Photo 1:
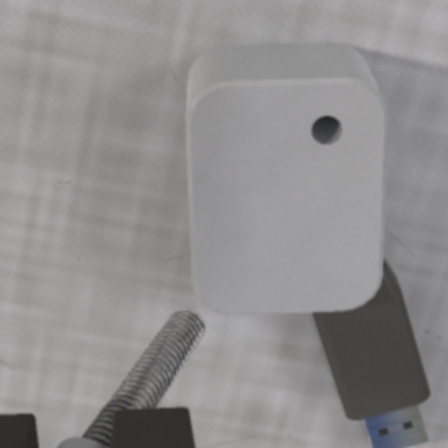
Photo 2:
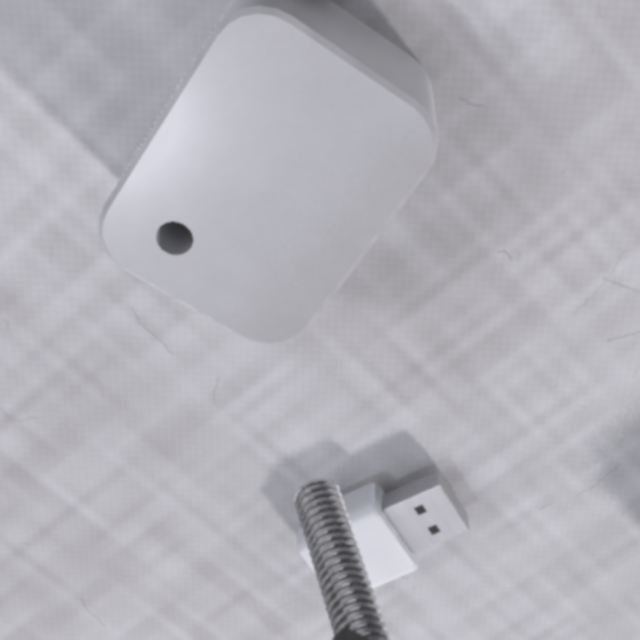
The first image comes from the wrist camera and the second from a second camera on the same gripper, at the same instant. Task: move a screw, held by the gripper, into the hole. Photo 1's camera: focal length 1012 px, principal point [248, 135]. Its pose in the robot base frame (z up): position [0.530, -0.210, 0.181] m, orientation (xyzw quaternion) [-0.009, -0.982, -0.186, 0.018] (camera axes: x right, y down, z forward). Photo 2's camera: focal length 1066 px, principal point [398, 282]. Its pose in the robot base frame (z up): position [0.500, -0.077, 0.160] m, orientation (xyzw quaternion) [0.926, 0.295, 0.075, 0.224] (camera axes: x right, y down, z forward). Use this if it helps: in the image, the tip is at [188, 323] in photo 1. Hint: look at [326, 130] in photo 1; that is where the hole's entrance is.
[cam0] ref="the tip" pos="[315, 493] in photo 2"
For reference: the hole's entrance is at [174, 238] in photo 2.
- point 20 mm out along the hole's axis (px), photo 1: [341, 177]
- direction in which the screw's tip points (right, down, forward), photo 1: [0.31, -0.36, 0.88]
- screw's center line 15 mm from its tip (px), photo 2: [353, 611]
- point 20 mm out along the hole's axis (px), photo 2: [146, 305]
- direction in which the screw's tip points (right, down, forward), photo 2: [-0.30, -0.60, 0.74]
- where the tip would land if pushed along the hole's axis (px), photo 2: [336, 283]
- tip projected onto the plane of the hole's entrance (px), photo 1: [193, 172]

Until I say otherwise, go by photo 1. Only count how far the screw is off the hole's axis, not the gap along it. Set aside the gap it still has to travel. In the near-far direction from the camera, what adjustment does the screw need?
Move it nearer the camera.

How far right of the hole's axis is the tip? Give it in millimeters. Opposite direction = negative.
-23.5

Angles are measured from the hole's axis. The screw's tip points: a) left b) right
b

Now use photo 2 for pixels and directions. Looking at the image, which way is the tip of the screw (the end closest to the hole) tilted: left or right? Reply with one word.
left

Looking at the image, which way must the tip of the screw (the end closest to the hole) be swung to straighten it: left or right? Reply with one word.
right

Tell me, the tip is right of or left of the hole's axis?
right

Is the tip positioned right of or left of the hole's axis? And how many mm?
right, 24.0 mm
